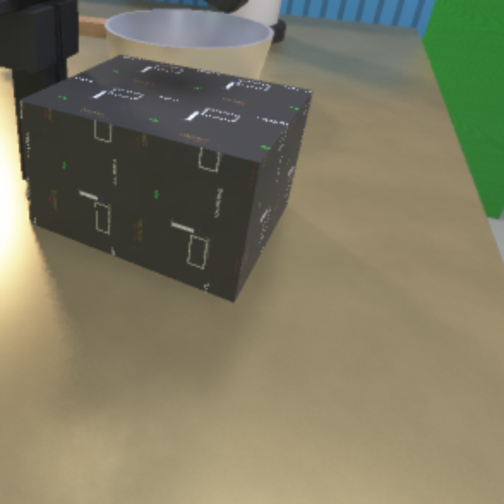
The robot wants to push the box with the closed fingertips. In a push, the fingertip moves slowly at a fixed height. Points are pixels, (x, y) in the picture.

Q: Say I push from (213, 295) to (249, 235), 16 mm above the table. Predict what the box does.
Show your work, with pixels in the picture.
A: In the picture, it goes mostly up.
The center of mass is at (167, 158). Projected to the push's height, it's at (165, 190).
The push's line passes right of the center of mass.
Pushing up, right of the center of mass, turns it counterclockwise.
Answer: It slides, and turns counterclockwise by about 25° (seen from above).
